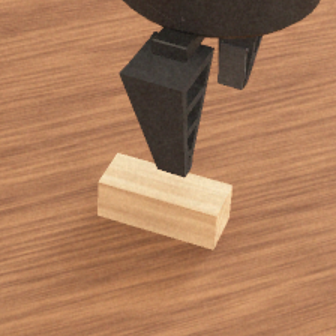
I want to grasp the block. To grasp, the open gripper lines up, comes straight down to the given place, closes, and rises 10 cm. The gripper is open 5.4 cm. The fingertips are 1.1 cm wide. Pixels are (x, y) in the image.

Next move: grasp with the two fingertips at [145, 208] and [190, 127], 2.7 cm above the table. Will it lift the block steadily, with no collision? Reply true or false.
false
